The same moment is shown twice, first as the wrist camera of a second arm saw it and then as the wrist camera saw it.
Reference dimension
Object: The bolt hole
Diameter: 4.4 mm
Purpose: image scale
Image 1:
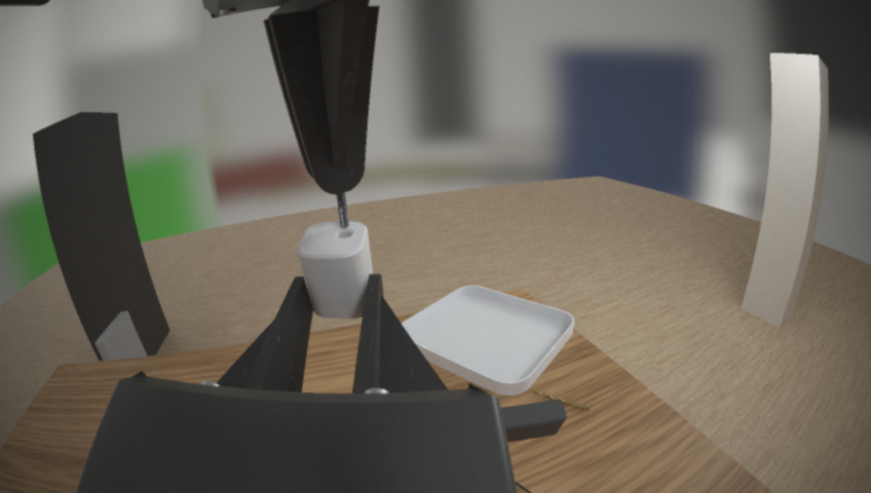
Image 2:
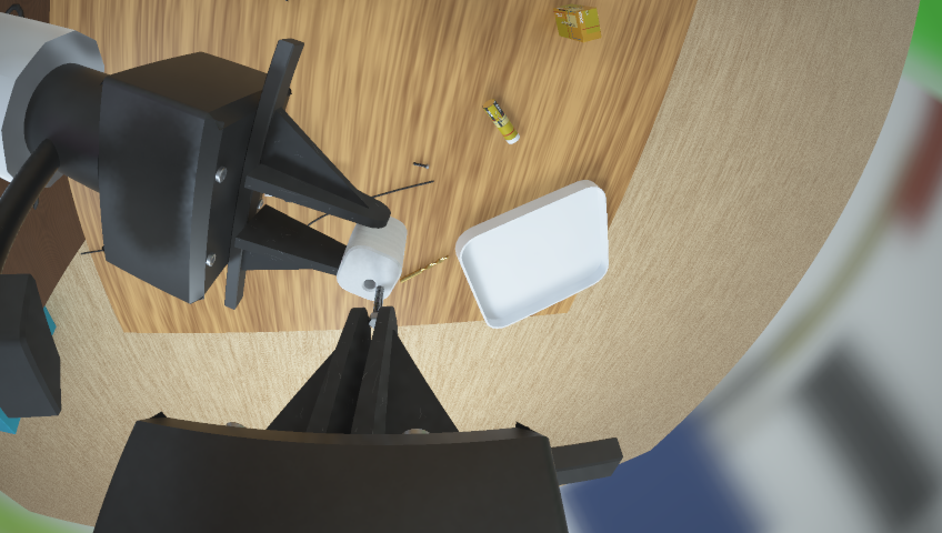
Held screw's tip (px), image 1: (345, 226)
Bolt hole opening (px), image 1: (344, 233)
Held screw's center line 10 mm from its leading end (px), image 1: (341, 197)
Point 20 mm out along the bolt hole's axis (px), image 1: (335, 172)
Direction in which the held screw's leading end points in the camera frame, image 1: [0.00, 0.85, 0.53]
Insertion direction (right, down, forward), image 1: [0.00, 0.82, 0.57]
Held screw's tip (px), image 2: (380, 288)
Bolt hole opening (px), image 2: (369, 285)
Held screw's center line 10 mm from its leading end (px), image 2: (377, 309)
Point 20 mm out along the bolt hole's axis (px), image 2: (360, 327)
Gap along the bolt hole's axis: 0.0 cm
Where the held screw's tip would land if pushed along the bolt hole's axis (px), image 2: (380, 288)
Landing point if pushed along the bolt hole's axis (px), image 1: (345, 227)

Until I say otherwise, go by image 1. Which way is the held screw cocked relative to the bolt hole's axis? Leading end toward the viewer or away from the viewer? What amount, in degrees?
3° toward

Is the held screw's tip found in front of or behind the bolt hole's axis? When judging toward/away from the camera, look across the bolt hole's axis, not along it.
Behind

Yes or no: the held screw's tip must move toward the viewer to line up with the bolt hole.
Yes
